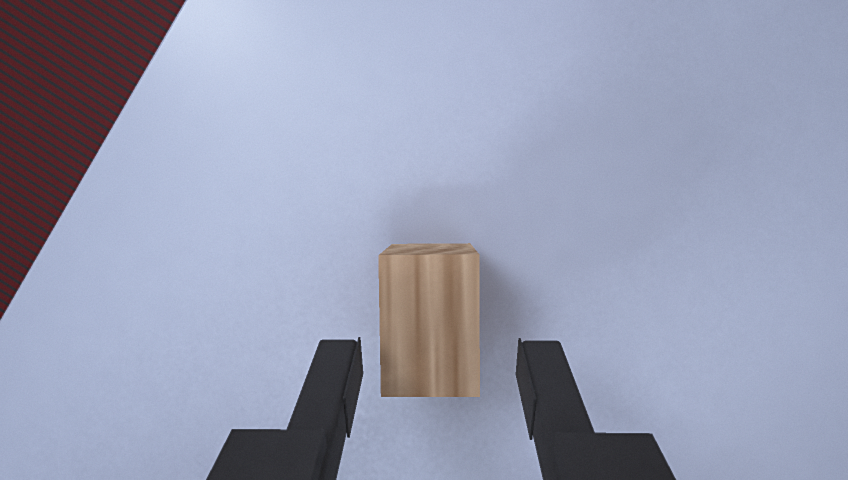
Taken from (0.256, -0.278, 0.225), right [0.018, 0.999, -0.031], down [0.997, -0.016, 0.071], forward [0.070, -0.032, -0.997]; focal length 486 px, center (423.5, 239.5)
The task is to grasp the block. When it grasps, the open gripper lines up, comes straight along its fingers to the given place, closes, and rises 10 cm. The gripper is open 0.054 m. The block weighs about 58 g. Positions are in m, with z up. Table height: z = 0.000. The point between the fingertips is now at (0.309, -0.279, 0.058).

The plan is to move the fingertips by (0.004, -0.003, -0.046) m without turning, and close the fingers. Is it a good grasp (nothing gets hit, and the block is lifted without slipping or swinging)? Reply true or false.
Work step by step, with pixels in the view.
Open fingertips: (371, 331) and (492, 332)
Their height above the table: 0.012 m
Way in: clear.
The fingers overlap it by 0.042 m from their tips.
Width at the pads: 0.035 m
Once gripped, the pads press on it head-on.
Weight: about 58 g
Center of mass: (430, 311)
The pads can hold that.
Answer: true

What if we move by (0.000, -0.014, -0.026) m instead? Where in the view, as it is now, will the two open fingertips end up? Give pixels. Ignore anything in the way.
(338, 336) and (472, 336)

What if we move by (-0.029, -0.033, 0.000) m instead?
(266, 274) and (421, 274)

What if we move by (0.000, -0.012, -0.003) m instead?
(331, 353) and (482, 354)

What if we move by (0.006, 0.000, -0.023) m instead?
(371, 353) and (507, 354)

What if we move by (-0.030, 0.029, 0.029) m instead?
(445, 282) and (636, 283)

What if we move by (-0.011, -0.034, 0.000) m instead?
(264, 326) and (417, 326)

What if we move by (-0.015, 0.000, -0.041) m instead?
(376, 292) and (501, 293)
